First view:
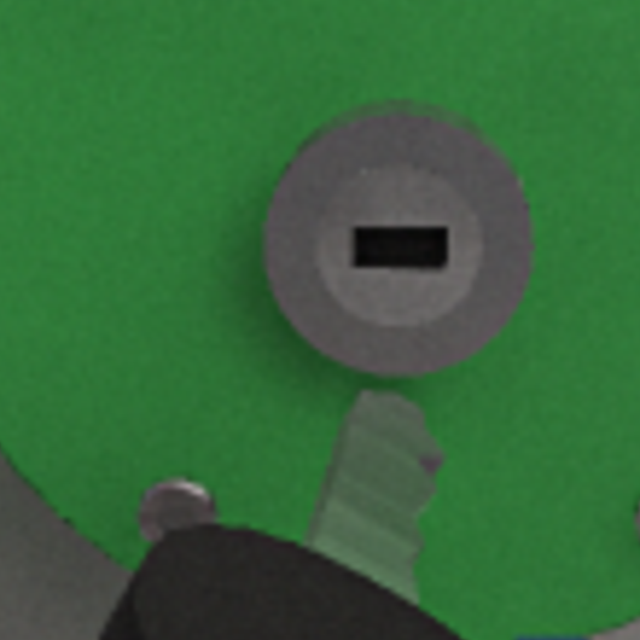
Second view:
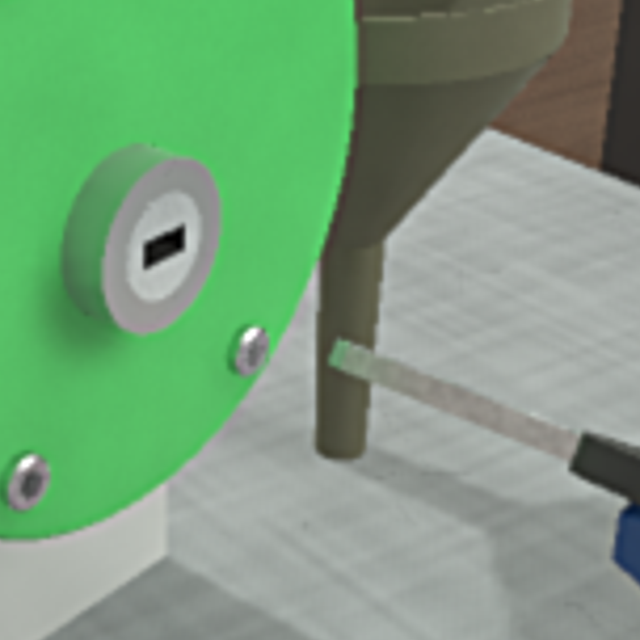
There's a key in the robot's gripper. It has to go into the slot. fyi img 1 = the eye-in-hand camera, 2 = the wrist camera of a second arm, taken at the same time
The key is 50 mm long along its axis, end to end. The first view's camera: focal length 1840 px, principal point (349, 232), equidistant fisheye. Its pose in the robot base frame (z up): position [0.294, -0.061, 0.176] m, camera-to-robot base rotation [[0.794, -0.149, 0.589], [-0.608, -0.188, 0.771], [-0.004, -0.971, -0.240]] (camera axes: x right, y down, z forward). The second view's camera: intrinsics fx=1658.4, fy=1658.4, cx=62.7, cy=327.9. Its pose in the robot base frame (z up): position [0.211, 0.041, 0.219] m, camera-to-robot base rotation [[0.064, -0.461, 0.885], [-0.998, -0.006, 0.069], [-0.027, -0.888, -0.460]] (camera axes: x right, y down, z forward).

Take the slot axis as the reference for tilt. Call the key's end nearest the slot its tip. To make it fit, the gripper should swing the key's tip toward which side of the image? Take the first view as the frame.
Left
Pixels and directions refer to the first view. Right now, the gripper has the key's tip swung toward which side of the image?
Right
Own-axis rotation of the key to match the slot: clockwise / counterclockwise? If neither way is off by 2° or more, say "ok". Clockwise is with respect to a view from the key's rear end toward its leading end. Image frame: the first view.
Counterclockwise
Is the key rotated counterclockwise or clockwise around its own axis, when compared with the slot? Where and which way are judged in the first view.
Clockwise
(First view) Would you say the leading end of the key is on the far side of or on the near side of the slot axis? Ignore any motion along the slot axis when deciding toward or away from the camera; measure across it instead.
Far side
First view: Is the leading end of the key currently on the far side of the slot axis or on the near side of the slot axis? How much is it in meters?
Far side, 0.0052 m
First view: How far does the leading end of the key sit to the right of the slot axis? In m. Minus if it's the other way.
0.0006
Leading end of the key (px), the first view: (398, 417)
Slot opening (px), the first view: (398, 247)
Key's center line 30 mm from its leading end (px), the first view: (353, 617)
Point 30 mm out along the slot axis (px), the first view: (391, 372)
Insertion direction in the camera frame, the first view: [0.04, -0.24, 0.97]
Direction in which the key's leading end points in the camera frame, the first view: [0.10, -0.23, 0.97]
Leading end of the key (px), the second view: (337, 352)
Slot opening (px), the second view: (164, 246)
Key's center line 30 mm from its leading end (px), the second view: (598, 455)
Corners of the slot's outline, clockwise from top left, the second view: (142, 243), (185, 222), (185, 250), (142, 271)
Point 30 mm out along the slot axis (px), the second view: (395, 327)
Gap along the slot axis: 0.0232 m
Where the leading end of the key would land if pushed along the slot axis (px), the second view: (166, 288)
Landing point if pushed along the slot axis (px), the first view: (403, 314)
